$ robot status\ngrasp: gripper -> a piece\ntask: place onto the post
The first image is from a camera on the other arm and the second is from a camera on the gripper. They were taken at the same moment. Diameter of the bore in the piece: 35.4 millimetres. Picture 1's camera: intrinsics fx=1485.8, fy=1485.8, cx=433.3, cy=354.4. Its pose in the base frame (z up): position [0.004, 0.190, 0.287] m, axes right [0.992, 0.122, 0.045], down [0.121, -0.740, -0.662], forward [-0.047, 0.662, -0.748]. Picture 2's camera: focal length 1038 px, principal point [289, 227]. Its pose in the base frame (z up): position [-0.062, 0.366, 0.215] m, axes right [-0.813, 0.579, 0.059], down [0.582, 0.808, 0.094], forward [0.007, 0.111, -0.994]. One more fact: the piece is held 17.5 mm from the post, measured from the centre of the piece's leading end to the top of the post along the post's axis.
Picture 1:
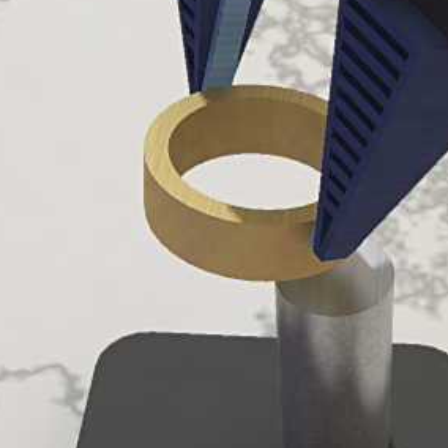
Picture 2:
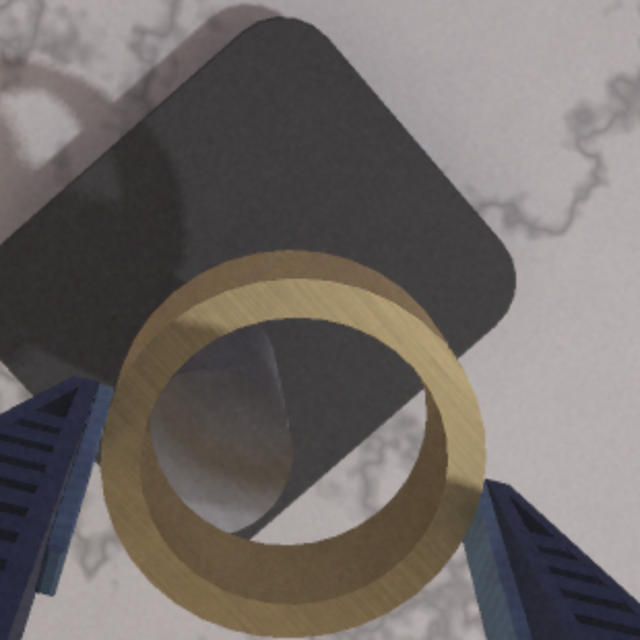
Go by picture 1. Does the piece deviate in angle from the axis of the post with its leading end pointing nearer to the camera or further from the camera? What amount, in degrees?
Nearer, 4°
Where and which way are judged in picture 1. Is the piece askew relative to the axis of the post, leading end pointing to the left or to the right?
Left
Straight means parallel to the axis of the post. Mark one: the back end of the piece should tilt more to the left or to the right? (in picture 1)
left
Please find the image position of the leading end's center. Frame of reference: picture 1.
[258, 208]
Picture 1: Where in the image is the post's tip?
[334, 272]
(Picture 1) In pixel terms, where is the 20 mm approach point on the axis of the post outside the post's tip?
[333, 200]
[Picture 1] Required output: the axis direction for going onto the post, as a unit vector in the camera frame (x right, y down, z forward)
[-0.05, 0.66, 0.75]
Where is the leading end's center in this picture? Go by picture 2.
[288, 418]
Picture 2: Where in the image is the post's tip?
[207, 453]
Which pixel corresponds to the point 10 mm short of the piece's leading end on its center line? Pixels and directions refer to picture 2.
[293, 451]
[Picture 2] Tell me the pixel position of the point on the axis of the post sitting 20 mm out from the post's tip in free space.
[204, 503]
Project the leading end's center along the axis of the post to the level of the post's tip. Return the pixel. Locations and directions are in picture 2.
[281, 384]
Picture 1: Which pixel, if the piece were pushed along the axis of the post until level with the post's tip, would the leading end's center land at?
[262, 270]
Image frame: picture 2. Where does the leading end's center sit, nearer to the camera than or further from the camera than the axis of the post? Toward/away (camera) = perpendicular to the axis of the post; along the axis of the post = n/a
Nearer
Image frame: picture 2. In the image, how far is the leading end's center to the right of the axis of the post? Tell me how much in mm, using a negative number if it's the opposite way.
11.3
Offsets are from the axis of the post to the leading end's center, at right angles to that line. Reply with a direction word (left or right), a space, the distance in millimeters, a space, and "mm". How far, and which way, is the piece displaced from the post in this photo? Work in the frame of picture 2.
right 11.3 mm
